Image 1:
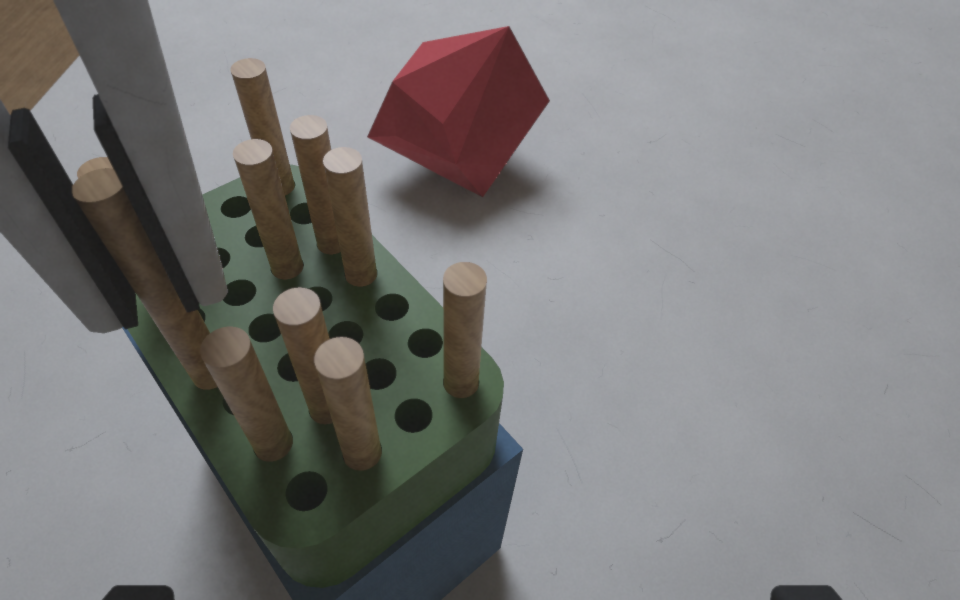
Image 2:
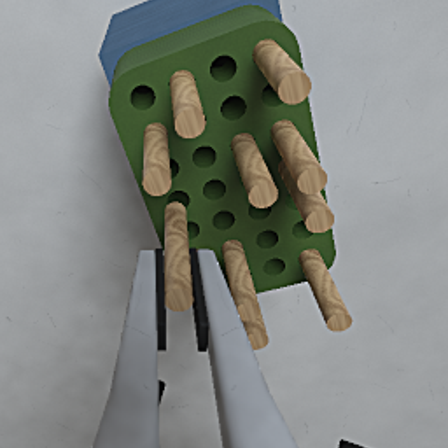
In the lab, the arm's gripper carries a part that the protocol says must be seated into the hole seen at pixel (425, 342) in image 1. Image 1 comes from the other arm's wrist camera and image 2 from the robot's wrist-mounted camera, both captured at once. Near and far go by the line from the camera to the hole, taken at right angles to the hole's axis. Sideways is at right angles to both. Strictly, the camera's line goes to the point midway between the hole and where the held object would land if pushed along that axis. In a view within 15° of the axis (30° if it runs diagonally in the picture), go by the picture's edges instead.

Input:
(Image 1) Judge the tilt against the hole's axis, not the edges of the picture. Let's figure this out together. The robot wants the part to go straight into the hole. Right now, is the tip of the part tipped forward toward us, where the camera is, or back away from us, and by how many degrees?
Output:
Forward toward us, 3 degrees.

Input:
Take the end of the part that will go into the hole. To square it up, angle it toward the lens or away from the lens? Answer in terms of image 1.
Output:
Away from the lens

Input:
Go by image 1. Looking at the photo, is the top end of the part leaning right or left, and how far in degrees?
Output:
Left, 2°

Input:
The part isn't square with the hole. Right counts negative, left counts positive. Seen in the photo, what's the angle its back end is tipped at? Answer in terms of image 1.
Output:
2°

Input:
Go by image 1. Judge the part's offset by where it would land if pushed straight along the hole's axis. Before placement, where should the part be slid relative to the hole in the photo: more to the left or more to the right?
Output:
It should be slid more to the right.

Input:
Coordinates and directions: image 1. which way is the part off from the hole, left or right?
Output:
left
